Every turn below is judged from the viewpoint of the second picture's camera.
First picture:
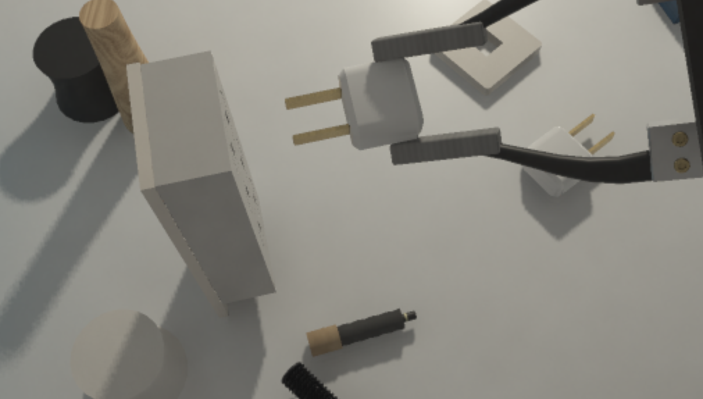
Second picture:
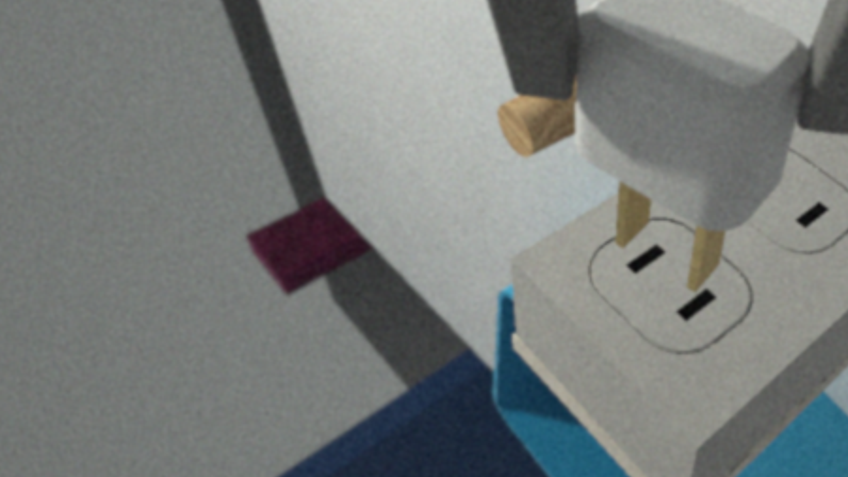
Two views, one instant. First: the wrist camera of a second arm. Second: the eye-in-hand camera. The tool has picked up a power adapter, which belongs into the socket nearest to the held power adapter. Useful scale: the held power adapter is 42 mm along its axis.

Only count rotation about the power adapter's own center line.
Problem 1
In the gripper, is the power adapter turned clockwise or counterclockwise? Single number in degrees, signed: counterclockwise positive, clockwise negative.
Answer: -30
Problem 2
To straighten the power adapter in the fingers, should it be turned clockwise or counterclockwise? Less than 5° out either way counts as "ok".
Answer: counterclockwise
